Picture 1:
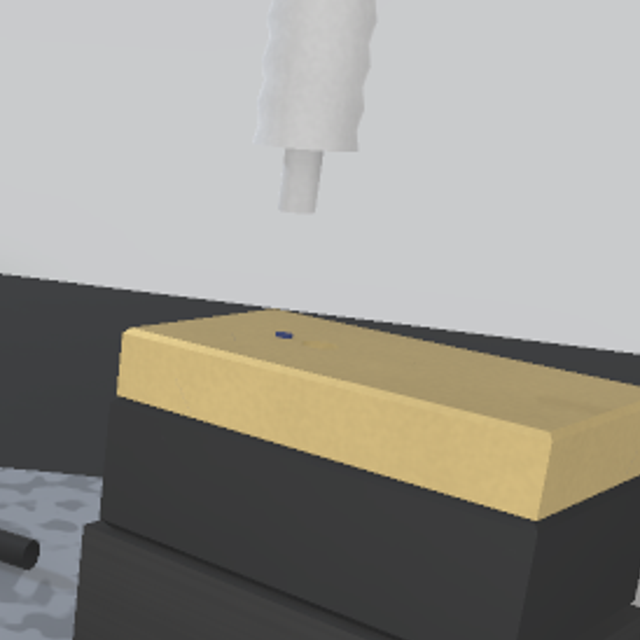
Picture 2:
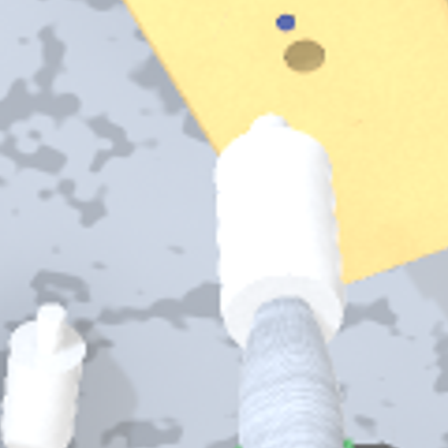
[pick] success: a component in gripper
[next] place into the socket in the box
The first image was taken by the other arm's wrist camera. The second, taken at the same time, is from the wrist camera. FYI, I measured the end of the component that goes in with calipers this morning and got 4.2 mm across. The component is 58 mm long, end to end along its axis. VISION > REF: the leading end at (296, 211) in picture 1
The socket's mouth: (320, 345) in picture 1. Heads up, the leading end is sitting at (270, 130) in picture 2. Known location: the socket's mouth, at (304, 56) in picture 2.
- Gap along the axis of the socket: 15 mm
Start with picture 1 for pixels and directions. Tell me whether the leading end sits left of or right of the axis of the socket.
Left
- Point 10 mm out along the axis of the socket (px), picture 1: (332, 259)
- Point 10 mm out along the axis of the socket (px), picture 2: (310, 113)
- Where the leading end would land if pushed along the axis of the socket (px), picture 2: (264, 43)
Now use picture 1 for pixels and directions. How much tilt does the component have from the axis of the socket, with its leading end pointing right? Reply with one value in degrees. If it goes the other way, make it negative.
0
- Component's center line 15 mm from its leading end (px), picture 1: (314, 73)
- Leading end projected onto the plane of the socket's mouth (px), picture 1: (279, 341)
